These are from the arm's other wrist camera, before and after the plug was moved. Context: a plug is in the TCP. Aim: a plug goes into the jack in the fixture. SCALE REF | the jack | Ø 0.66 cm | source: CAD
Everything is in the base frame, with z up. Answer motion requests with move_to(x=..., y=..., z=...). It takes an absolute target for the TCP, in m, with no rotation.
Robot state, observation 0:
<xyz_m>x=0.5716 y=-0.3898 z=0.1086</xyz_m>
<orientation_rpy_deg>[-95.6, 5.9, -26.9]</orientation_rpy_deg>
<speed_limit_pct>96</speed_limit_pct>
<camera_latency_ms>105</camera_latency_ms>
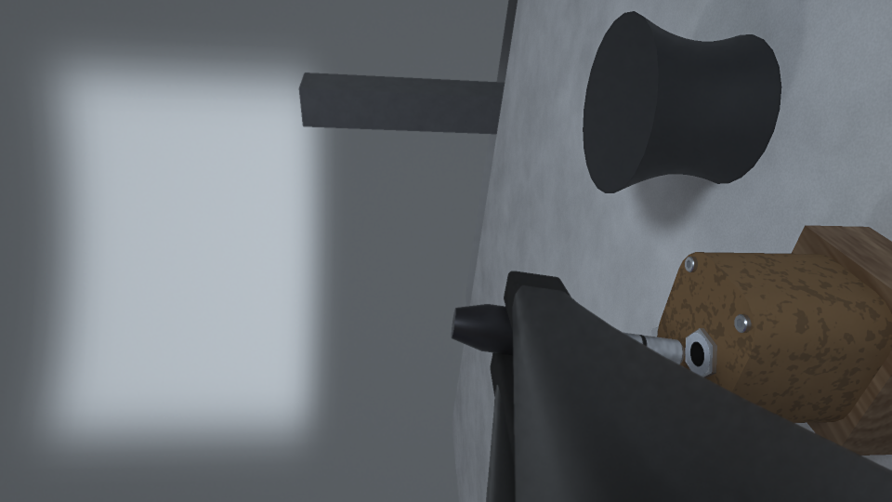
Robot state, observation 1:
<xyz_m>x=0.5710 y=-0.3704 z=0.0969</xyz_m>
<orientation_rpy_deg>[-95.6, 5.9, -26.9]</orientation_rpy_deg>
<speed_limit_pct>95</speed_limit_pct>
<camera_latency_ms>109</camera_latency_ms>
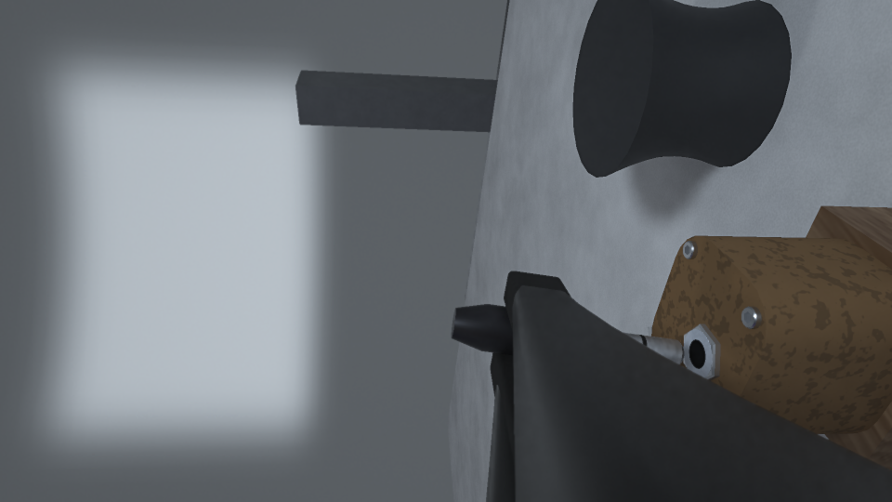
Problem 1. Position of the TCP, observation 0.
x=0.5716 y=-0.3898 z=0.1086
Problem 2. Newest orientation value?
[-95.6, 5.9, -26.9]
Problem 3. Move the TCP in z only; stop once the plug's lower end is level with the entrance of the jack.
move_to(x=0.5710, y=-0.3704, z=0.0925)
